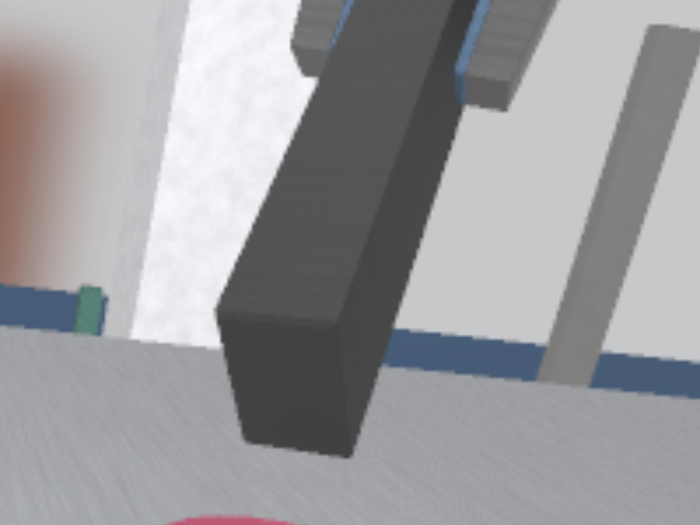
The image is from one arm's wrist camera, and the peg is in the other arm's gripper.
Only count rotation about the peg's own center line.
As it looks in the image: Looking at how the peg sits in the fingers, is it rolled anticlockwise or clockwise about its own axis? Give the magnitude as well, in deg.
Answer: Anticlockwise, 10 degrees
